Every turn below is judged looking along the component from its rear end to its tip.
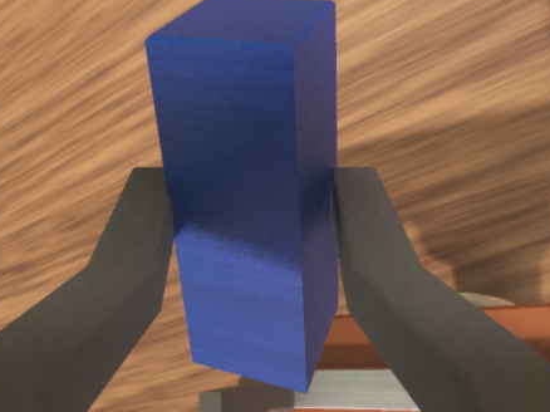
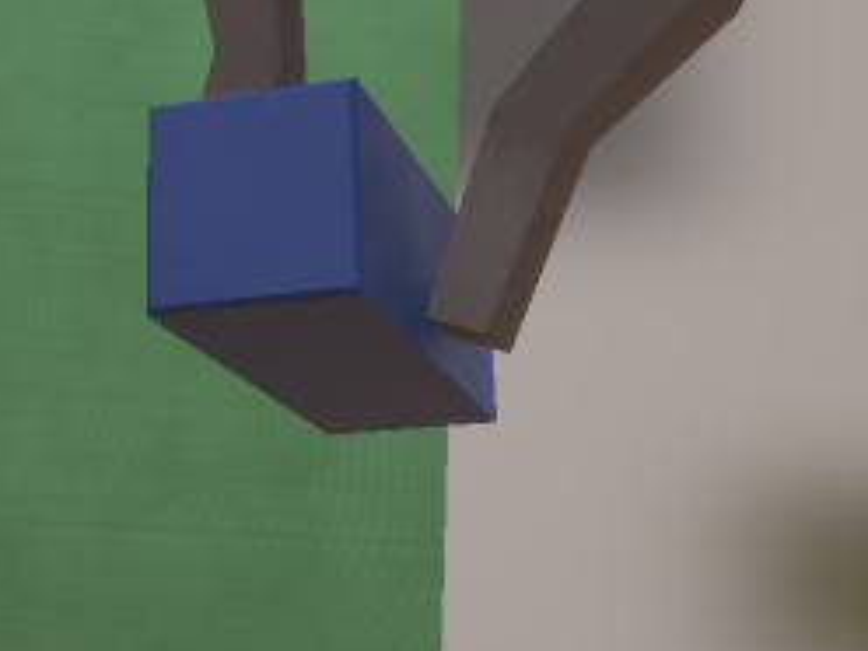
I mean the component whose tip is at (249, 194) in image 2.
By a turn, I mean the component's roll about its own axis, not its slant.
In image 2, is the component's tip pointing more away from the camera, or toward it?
toward

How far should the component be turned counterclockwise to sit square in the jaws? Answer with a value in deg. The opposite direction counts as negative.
21.2
